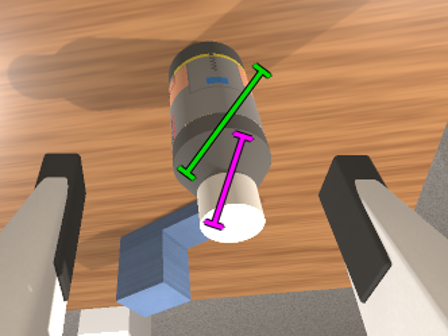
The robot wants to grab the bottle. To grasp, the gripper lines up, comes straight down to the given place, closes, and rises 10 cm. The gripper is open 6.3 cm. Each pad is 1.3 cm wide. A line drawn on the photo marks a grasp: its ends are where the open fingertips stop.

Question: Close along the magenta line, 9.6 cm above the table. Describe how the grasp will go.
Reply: It's held firmly, and lifts cleanly.
